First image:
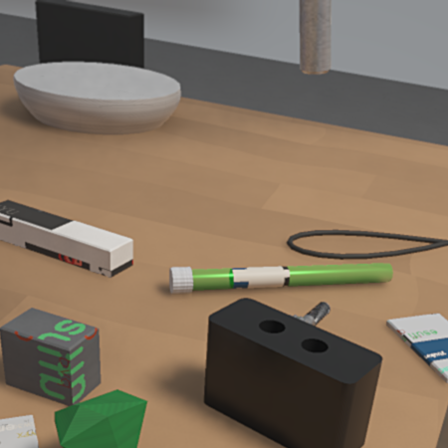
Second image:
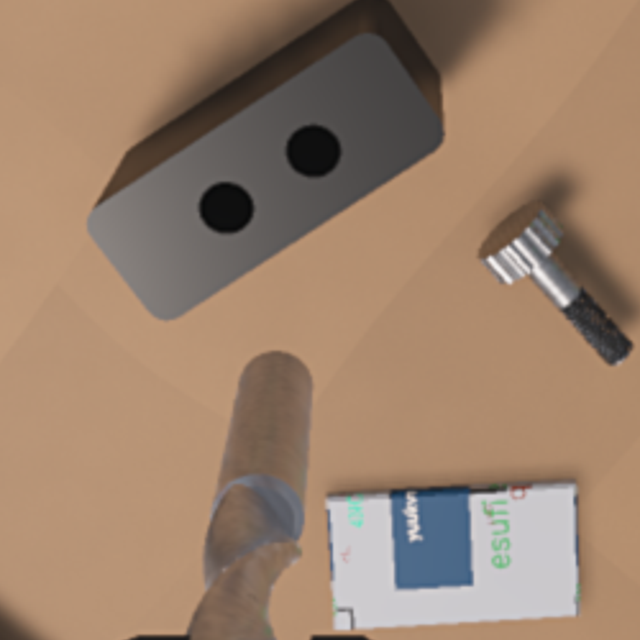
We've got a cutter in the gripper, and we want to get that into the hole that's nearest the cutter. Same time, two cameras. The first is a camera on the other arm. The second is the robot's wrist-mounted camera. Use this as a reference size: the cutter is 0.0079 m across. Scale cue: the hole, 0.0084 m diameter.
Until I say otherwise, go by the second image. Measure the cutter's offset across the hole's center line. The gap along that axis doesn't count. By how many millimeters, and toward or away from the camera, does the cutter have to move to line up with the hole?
4.0 mm toward the camera.

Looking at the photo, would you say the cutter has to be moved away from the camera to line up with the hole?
No

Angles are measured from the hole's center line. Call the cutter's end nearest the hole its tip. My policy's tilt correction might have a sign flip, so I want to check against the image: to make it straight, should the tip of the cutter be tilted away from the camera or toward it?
The tip should be tilted toward the camera.

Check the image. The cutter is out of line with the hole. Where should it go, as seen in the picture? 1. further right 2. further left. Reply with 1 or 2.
2

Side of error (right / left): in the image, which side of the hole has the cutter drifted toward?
Right
